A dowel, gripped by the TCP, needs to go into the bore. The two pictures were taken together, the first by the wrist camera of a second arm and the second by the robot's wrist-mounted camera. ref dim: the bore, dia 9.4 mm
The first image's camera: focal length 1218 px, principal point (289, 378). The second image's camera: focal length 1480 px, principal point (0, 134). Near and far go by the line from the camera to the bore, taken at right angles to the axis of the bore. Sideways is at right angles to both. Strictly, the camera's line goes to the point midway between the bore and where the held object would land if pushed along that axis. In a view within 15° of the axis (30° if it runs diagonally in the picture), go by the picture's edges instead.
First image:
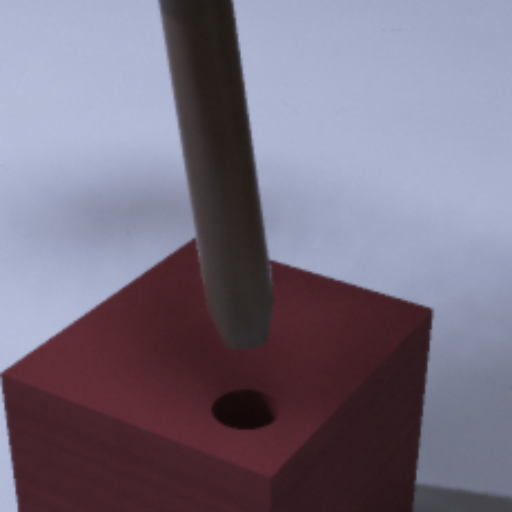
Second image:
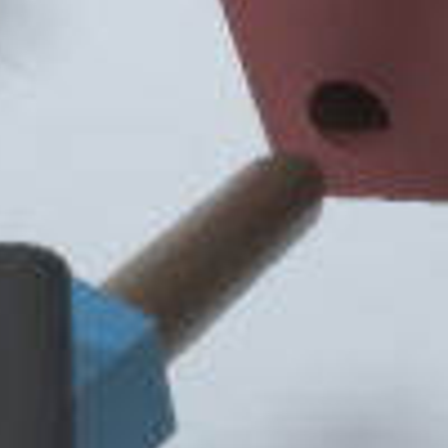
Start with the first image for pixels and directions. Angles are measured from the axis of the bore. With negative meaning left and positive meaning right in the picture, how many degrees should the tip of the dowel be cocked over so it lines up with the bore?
-8°
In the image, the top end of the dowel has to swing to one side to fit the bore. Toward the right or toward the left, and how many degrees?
Toward the right, 8°
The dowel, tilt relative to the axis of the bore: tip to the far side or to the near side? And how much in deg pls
15° to the near side
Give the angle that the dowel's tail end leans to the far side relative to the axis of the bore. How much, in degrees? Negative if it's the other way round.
15
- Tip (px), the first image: (246, 342)
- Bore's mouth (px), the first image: (246, 409)
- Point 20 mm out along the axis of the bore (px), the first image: (246, 280)
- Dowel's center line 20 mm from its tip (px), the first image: (224, 191)
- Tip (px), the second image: (299, 179)
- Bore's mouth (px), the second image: (348, 117)
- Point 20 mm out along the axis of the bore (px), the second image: (259, 229)
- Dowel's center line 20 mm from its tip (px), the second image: (216, 251)
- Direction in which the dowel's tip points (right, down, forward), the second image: [0.53, -0.30, 0.79]
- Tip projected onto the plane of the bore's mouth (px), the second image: (346, 120)
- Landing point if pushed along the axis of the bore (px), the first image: (246, 411)
